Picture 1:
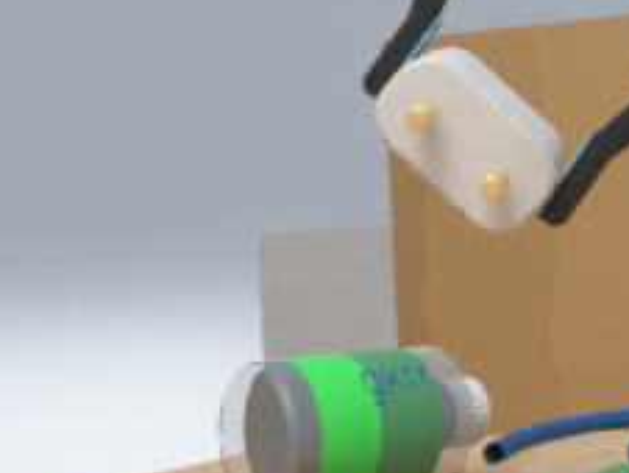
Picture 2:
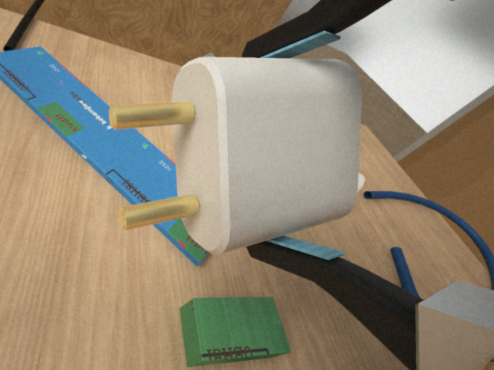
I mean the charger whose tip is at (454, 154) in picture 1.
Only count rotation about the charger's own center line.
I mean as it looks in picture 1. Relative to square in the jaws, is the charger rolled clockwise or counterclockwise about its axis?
Clockwise

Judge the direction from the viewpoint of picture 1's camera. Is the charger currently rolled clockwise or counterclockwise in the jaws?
Clockwise

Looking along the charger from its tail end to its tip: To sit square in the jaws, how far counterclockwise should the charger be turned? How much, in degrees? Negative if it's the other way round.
-7.7

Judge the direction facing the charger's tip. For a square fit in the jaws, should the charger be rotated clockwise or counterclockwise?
Counterclockwise
